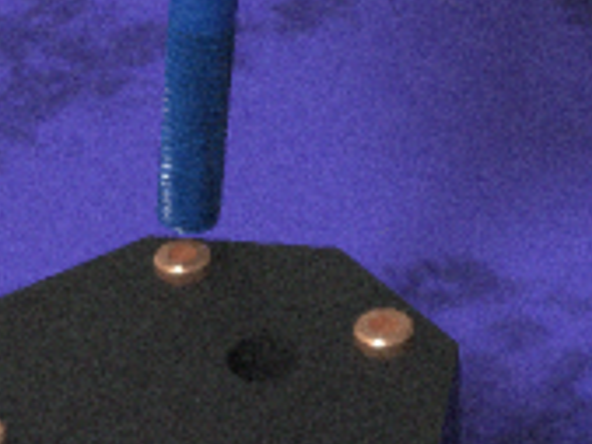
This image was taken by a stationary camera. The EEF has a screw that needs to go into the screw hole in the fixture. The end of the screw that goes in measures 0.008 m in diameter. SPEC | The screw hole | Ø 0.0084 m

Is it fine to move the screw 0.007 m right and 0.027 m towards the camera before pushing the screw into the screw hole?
No. Swing the screw's back end 8° left and 3° away from the camera, pivoting on its tip. Then make that move, and guide it straight in.
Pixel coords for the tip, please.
[188, 216]
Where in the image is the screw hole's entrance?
[263, 358]
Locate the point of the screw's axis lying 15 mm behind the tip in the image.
[195, 115]
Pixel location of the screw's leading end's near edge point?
[189, 236]
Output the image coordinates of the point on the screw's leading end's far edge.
[186, 198]
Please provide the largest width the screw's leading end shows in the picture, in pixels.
63
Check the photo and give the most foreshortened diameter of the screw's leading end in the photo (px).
37
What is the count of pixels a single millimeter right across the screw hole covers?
9.0
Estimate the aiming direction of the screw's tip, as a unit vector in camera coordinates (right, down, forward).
[-0.12, 0.79, 0.60]
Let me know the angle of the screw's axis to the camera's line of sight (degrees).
53
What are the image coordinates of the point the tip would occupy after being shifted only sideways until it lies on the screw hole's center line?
[262, 346]
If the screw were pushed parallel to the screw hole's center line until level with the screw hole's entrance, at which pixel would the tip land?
[189, 227]
